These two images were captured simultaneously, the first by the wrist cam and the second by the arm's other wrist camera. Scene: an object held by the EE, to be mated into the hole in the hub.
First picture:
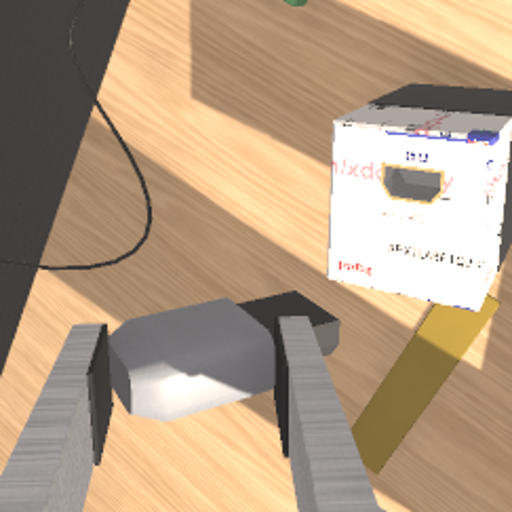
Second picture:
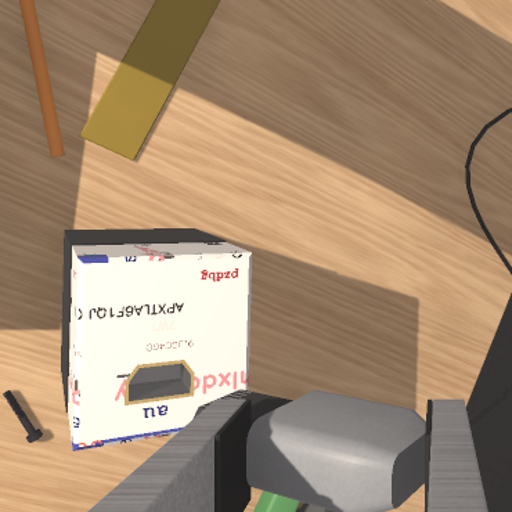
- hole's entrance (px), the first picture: (411, 184)
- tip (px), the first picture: (316, 323)
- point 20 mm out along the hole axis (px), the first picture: (393, 200)
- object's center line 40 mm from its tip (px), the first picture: (153, 365)
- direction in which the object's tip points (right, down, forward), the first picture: [0.89, -0.10, 0.44]
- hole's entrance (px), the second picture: (160, 381)
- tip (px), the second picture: (219, 419)
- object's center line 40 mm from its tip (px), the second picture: (379, 457)
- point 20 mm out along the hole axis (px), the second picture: (171, 400)
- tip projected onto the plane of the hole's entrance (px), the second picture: (161, 339)
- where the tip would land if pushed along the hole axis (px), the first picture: (408, 223)

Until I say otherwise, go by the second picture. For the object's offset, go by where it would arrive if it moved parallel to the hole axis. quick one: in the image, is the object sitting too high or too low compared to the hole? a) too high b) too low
a

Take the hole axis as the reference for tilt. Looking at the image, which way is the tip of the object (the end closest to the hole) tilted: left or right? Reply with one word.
left

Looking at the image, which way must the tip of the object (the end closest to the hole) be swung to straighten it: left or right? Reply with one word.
right

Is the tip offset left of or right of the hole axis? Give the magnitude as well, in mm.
right, 0.4 mm

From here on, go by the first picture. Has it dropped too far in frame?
Yes

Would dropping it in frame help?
No

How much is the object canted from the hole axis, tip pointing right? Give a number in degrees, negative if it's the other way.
33

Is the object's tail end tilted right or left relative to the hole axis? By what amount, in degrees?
left, 33°
